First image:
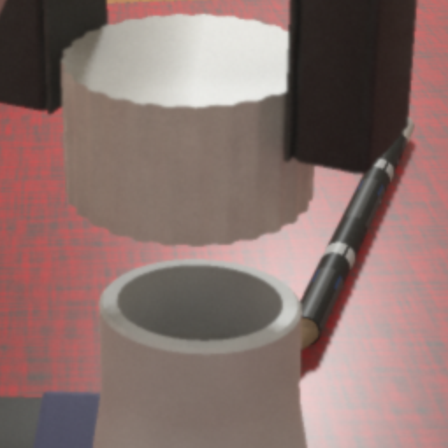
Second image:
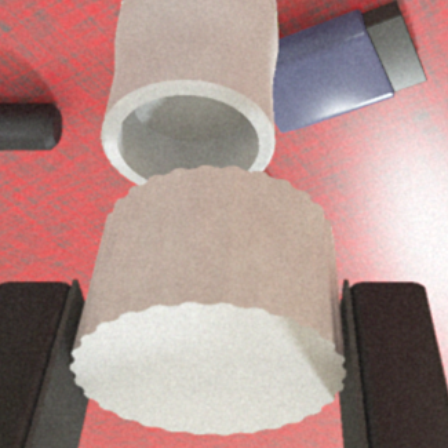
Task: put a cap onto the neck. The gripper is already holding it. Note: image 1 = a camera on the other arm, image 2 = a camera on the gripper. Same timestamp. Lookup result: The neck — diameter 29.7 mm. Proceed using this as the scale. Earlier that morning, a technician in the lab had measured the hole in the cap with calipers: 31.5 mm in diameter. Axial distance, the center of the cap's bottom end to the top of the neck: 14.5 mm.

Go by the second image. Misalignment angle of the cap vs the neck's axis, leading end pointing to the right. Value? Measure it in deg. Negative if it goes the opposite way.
+2
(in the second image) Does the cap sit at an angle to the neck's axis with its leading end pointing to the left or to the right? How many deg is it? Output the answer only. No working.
2° right
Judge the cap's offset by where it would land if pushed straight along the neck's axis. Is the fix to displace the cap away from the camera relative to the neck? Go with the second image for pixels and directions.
No
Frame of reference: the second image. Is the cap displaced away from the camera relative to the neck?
Yes
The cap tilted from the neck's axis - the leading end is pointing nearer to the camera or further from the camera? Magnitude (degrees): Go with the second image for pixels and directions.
3° further
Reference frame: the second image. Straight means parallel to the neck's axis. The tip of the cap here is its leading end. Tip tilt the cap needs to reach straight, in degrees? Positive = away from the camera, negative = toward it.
-3°
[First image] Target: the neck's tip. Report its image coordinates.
[199, 300]
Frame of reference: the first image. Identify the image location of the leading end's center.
[187, 188]
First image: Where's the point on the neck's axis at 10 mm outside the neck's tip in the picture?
[199, 240]
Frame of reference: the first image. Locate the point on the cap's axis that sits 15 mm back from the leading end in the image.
[187, 97]
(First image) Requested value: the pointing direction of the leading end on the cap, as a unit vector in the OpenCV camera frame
[0.07, 0.92, 0.40]
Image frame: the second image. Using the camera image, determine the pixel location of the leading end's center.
[220, 243]
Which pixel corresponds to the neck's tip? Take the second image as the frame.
[188, 146]
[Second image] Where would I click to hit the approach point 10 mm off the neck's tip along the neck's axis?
[184, 193]
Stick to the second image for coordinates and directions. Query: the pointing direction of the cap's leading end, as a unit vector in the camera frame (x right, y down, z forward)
[0.00, -0.62, 0.79]
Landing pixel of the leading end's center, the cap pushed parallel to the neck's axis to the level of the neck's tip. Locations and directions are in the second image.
[222, 173]
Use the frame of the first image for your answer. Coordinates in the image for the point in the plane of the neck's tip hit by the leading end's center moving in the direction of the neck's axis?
[187, 273]
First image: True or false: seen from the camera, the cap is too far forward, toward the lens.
False
